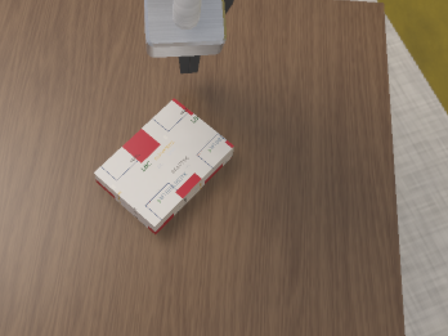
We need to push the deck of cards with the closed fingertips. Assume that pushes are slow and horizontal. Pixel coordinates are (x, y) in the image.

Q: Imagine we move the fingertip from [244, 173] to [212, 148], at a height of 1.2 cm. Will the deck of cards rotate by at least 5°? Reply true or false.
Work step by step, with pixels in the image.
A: In the image, it goes mostly left.
The center of mass is at [165, 164].
The push's line passes above the center of mass.
Pushing left, above the center of mass, turns it counterclockwise.
Answer: true
